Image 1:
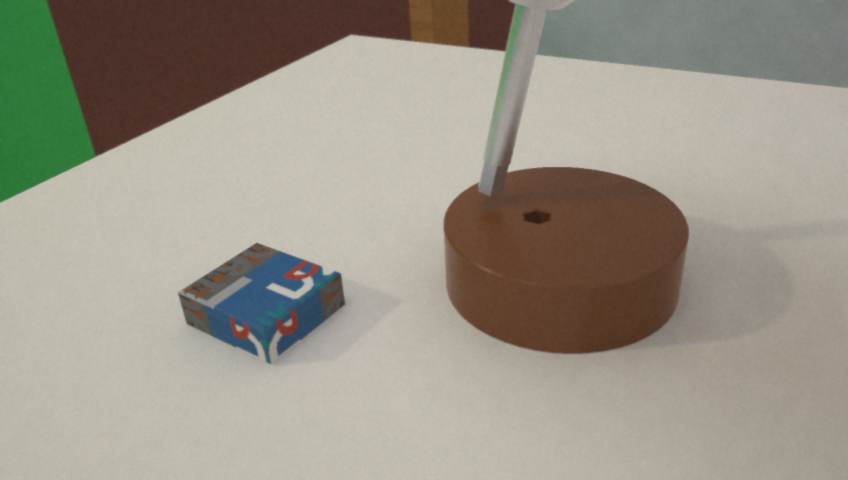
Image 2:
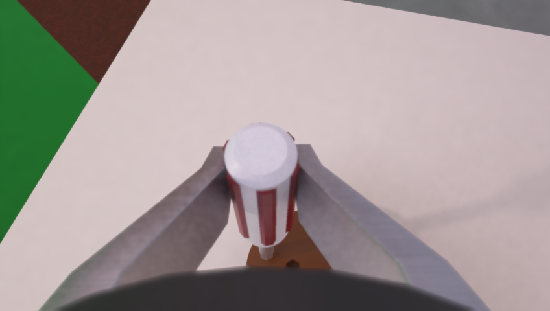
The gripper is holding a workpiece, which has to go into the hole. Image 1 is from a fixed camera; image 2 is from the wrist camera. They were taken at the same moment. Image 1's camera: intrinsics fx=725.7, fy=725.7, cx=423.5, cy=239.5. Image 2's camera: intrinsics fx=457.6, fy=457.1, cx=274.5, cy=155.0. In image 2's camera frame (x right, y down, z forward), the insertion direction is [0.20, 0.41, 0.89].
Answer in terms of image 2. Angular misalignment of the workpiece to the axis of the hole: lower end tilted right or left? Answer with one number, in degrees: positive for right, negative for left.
-12
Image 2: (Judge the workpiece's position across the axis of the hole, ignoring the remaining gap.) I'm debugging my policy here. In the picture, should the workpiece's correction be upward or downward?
Downward
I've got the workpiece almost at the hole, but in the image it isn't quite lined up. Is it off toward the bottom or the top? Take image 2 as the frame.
top
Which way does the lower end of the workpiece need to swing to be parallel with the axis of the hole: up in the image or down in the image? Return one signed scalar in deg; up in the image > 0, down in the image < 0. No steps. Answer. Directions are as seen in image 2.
0
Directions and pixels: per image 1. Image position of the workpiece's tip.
[489, 191]
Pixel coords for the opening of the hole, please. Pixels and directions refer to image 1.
[537, 216]
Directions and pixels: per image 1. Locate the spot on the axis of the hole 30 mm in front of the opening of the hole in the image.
[540, 114]
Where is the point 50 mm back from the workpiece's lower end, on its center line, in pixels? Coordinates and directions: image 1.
[528, 17]
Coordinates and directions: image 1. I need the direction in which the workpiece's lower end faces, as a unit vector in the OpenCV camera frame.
[-0.15, 0.84, 0.53]
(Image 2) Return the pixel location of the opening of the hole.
[292, 267]
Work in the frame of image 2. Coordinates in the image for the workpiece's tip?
[266, 253]
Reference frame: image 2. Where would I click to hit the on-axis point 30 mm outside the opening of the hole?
[282, 254]
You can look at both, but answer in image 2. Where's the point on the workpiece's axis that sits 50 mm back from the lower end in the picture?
[265, 227]
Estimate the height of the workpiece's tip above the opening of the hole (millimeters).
4.1 mm
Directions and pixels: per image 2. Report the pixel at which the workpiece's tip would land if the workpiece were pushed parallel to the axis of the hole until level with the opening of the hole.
[268, 255]
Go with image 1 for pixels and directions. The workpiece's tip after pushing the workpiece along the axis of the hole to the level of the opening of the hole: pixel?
[489, 203]
